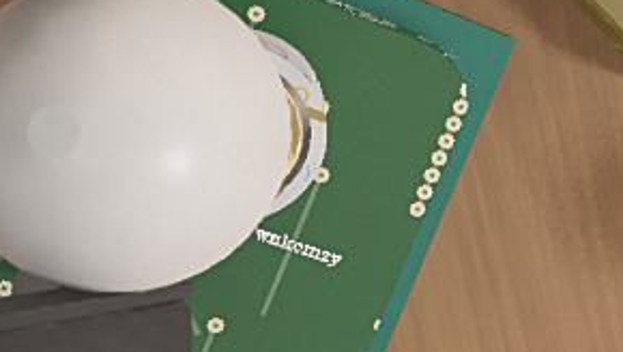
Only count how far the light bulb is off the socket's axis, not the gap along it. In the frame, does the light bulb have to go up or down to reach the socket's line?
It has to go down in the frame.

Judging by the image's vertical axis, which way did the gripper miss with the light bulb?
Up

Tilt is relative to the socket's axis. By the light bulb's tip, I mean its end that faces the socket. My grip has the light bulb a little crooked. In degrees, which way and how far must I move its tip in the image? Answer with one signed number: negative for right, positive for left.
13°

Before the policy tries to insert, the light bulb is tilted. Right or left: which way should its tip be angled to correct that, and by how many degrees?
Left, 13 degrees

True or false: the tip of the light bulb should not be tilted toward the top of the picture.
False

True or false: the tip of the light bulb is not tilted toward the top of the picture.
True

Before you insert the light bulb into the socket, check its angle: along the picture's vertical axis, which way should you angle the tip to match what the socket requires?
Up
